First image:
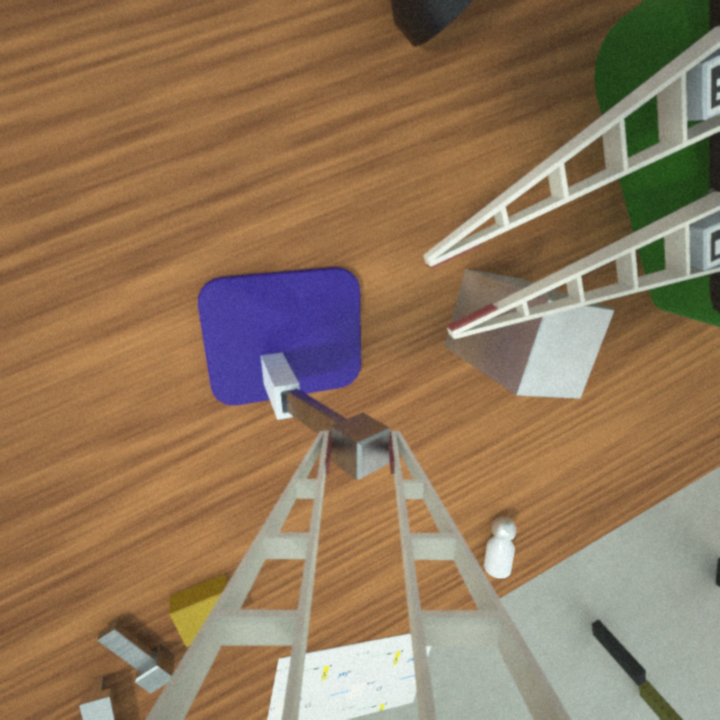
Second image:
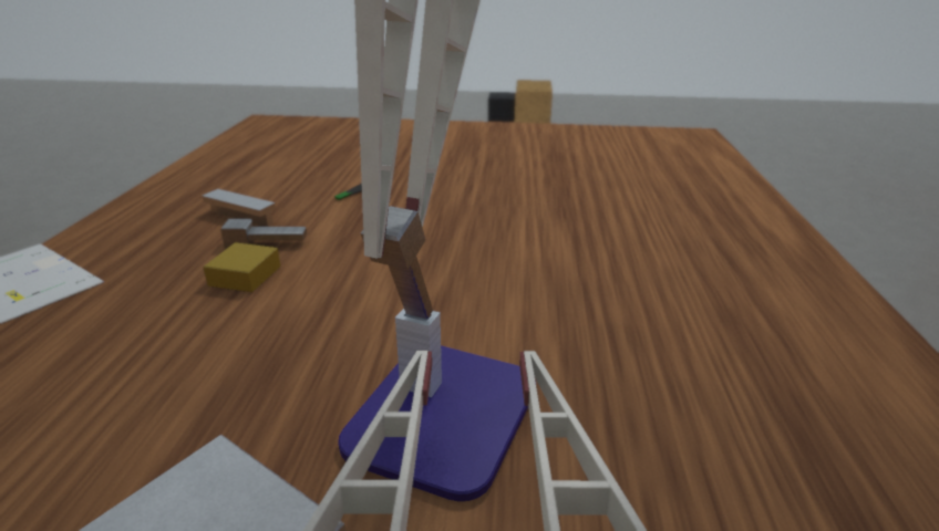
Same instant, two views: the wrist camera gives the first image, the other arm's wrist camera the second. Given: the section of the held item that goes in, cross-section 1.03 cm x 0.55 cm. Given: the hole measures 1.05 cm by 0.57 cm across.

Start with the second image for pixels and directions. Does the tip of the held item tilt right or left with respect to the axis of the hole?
Right
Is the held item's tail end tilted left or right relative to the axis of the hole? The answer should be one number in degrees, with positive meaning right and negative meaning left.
-10
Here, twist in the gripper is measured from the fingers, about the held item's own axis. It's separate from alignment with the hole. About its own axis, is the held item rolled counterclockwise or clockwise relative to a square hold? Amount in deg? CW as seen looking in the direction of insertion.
0°
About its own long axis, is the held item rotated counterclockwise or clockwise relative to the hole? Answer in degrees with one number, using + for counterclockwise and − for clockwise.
-1
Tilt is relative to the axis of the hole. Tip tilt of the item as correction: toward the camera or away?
As correction, the tip should be tilted 18° toward the camera.
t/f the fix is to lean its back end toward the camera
false
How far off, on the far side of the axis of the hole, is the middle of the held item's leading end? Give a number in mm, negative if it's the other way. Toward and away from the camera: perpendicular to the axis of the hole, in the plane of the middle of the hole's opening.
-2.0
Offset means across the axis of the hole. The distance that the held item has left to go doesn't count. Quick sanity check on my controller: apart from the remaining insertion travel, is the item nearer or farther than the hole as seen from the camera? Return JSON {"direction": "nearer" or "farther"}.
{"direction": "nearer"}
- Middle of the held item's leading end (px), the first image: (292, 400)
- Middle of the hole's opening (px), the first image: (288, 401)
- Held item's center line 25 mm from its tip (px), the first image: (329, 425)
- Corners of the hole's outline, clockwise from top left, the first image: (280, 391), (294, 389), (295, 411), (282, 414)
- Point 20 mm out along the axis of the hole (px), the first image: (298, 425)
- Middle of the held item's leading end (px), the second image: (419, 311)
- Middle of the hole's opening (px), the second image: (417, 315)
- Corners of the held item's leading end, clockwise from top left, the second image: (411, 303), (434, 309), (428, 320), (404, 314)
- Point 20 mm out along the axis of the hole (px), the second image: (415, 271)
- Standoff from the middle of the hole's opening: 2.8 mm
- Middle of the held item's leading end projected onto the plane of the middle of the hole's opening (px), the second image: (419, 317)
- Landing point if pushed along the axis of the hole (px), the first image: (291, 397)
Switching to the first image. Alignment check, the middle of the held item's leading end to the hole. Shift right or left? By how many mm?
1.8 mm left
